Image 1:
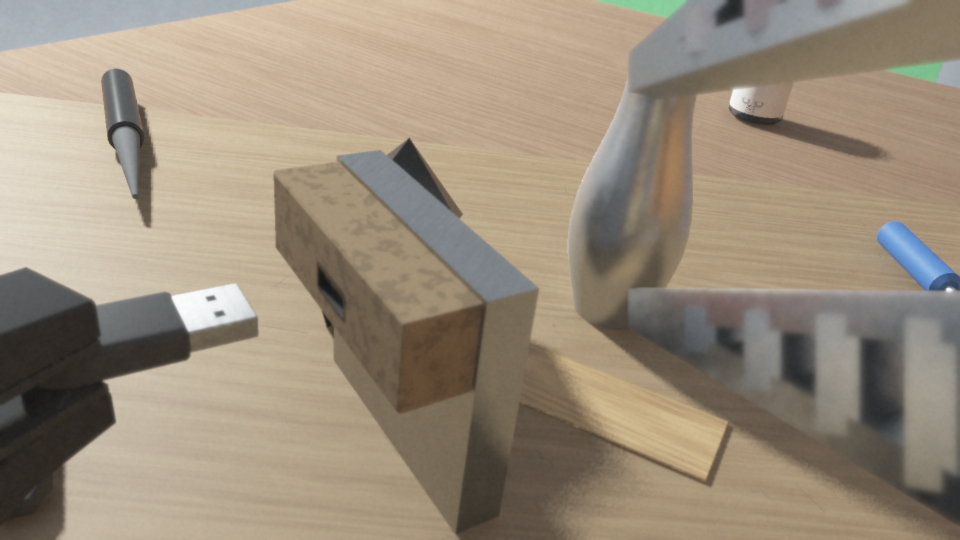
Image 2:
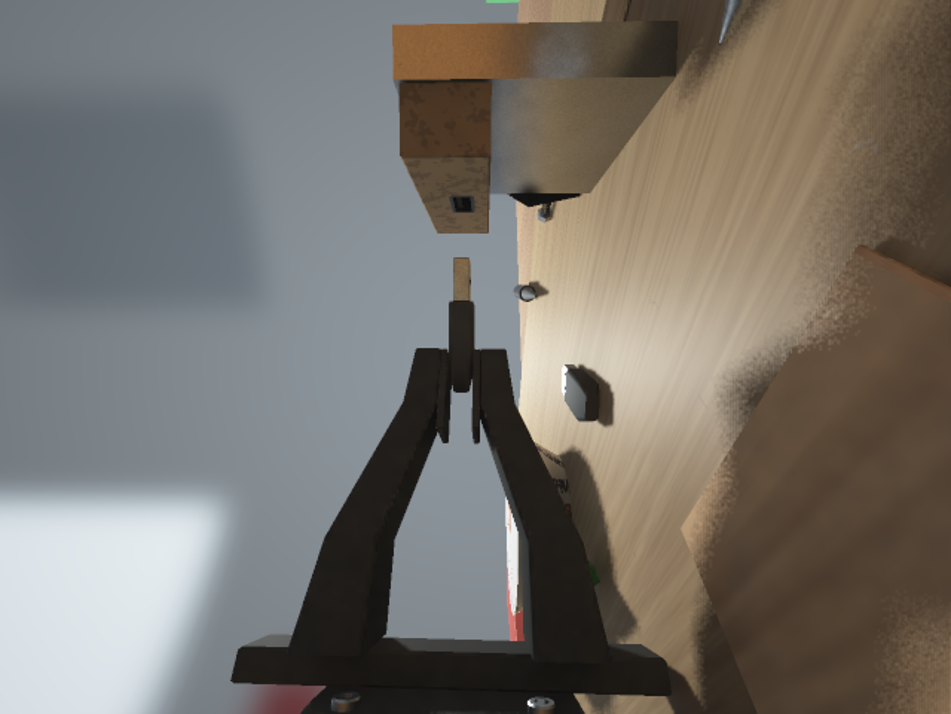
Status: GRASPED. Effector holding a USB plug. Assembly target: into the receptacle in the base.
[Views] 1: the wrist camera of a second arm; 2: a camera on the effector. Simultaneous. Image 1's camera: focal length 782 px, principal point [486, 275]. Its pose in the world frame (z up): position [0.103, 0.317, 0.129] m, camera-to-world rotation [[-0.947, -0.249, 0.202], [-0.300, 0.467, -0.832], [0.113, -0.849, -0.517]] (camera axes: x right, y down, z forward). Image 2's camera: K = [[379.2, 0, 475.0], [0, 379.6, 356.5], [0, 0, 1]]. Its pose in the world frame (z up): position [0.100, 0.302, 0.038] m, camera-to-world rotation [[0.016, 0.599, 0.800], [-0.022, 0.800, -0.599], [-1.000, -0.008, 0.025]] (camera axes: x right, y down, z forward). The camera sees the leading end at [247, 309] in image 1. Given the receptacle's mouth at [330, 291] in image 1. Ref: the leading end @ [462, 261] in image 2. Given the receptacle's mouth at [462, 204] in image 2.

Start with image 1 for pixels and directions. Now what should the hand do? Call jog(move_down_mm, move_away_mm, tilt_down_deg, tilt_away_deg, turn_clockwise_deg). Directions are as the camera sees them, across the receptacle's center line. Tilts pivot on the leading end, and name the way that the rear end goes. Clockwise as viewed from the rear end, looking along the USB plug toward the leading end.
jog(0.0, -0.1, 0, 0, 0)
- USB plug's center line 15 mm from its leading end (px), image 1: [161, 328]
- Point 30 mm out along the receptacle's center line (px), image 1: [167, 326]
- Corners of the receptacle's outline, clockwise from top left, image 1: [318, 265], [343, 297], [343, 318], [318, 285]
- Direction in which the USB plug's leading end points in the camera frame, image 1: [0.84, -0.20, 0.51]
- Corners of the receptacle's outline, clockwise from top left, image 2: [452, 197], [470, 196], [471, 211], [456, 211]
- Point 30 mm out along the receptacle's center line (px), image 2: [462, 309]
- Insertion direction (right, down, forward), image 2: [0.01, -1.00, -0.06]
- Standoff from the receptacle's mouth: 16.1 mm
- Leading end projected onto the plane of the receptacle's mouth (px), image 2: [462, 204]
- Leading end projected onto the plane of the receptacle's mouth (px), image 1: [330, 291]
